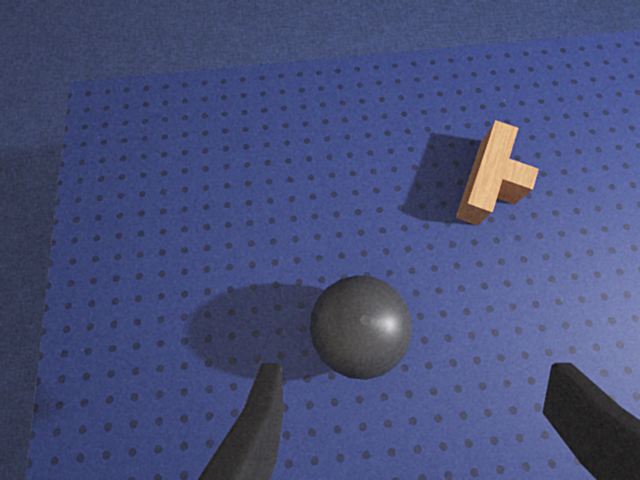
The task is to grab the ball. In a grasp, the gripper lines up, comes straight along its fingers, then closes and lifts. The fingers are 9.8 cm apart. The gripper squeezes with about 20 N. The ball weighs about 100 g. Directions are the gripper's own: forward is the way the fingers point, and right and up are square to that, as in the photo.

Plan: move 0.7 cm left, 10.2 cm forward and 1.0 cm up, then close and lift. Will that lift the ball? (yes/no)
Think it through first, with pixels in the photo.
Open fingertips: (286, 267) and (447, 267)
Their height above the table: 7.6 cm
Way in: clear.
Between the pads: nothing. They close 0.7 cm to the side of it.
Answer: no

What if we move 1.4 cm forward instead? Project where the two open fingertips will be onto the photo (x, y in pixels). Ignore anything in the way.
(286, 366) and (527, 366)

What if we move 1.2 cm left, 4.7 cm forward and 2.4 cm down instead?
(269, 369) and (464, 368)

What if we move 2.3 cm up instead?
(280, 335) and (557, 335)

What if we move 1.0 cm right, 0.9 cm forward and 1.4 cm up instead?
(309, 342) and (565, 342)
